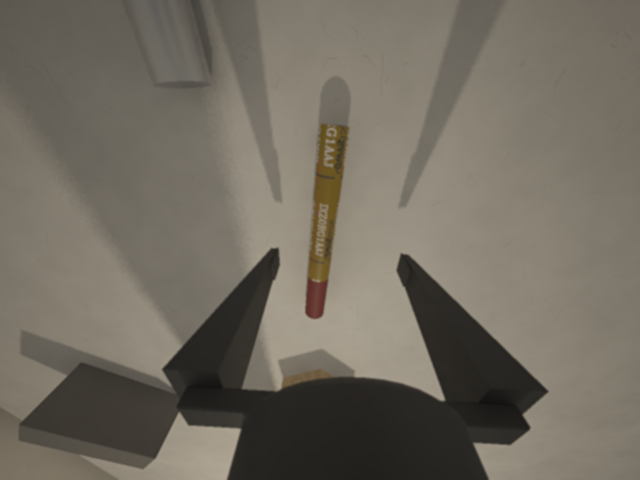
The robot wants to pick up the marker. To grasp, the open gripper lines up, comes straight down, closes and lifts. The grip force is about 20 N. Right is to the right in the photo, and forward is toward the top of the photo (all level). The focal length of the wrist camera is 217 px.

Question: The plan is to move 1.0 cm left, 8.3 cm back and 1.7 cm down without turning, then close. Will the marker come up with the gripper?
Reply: No

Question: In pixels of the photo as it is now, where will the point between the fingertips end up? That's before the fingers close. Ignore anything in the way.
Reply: [322, 324]

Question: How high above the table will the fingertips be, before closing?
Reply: 0.9 cm

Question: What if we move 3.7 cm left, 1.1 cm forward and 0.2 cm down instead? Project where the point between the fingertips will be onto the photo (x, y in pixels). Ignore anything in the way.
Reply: [277, 241]

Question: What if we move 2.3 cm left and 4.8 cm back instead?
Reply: [303, 311]

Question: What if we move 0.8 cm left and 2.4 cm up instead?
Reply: [324, 284]

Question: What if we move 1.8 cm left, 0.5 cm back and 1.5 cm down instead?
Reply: [311, 251]

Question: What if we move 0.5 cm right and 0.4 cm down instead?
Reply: [346, 255]

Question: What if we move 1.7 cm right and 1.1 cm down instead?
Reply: [363, 249]

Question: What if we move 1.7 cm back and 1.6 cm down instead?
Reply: [336, 265]
